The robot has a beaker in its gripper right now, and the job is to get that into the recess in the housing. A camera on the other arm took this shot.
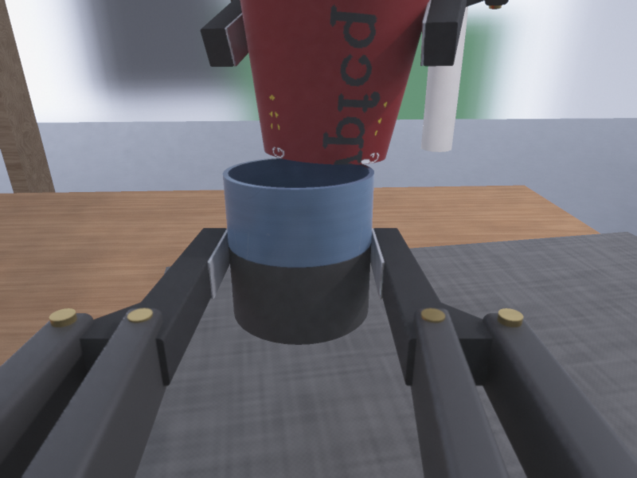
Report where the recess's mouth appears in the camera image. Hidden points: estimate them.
x=299, y=170
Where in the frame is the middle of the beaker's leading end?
x=325, y=153
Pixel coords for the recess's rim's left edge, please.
x=229, y=170
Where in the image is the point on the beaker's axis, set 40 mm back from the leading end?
x=333, y=19
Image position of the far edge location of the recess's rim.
x=300, y=157
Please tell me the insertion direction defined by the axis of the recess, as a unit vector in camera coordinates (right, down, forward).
[0.00, 0.93, 0.36]
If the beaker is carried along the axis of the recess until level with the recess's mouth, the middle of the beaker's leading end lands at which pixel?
x=325, y=161
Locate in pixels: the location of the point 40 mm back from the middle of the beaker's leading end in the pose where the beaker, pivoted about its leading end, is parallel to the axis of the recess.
x=325, y=19
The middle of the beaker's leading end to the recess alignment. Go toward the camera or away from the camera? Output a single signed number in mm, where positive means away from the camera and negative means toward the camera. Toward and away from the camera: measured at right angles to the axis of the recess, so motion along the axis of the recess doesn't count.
-15
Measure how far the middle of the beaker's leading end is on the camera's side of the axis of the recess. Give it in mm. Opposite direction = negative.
-15
